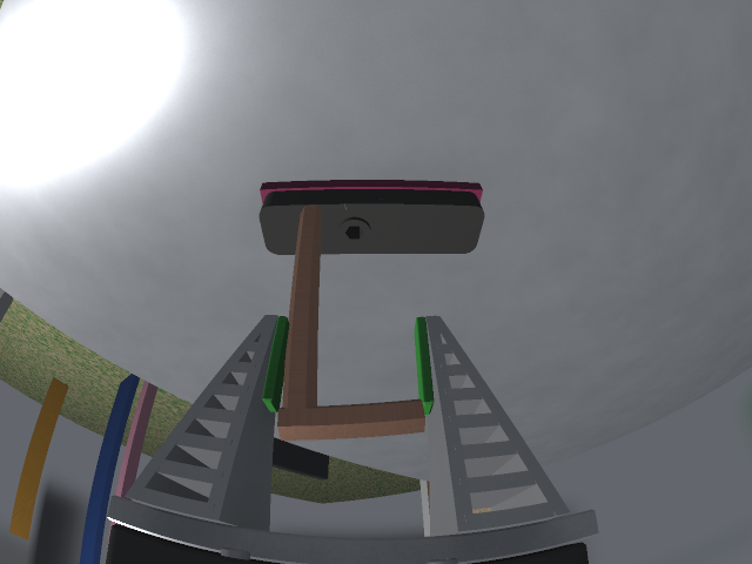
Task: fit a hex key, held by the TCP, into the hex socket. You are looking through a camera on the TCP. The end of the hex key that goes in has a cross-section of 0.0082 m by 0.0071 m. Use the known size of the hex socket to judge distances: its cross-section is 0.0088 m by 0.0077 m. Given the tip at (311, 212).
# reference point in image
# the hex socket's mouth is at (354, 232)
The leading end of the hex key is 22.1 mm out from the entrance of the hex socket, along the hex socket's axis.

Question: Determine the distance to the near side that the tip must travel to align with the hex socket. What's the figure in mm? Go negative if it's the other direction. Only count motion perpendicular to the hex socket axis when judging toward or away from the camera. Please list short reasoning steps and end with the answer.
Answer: Tip at (311, 212), hex socket at (354, 232)
Gap along the axis ≈ 22.1 mm
Pushed straight in, it lands at (317, 182)
Its miss has a component of 47.6 px to the near side
Scale that way ≈ 1.86 px/mm
Offset = 47.6 / 1.86 = 25.6 mm
So: -25.6
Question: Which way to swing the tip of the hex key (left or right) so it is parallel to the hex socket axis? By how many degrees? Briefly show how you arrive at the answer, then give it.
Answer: Tip at (311, 212)
50 mm back along its center line: (303, 322)
If it were straight, that would be at (294, 322)
The difference has a component of 8.8 px right
At about 3.69 px/mm, that's 8.8 / 3.69 = 2.4 mm
Its rear end leans asin(2.4 / 50) = 3° that way, so its tip points left
So: 3° right
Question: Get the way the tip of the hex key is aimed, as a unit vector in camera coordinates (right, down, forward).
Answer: [-0.08, -0.72, 0.68]
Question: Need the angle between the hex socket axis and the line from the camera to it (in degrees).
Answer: 39
